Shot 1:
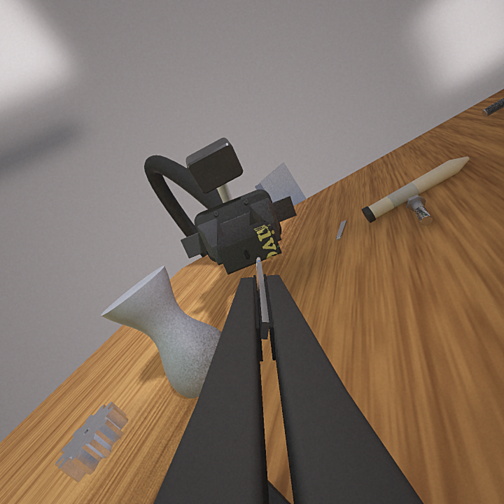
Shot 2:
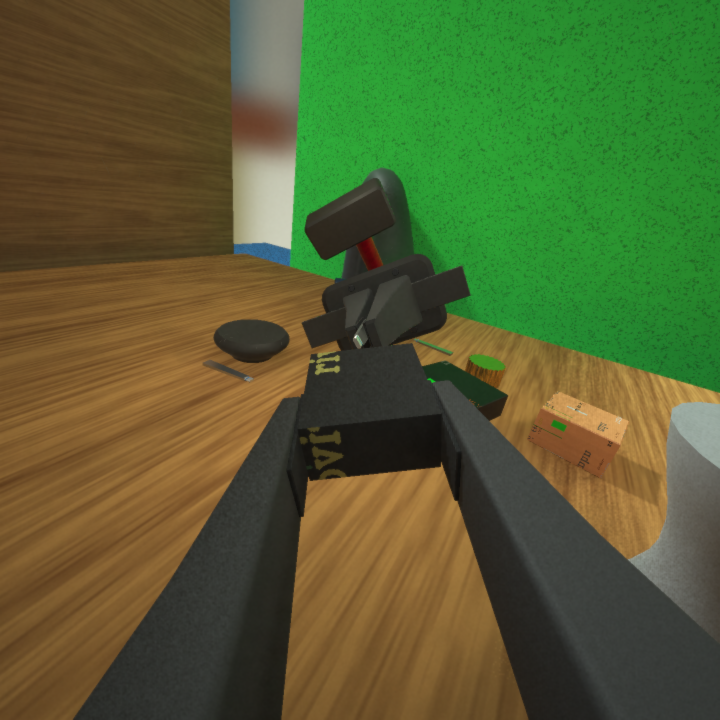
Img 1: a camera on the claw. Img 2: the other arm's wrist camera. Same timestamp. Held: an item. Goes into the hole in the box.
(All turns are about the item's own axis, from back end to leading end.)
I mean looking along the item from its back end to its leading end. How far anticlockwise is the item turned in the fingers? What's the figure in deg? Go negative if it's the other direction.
-9.1
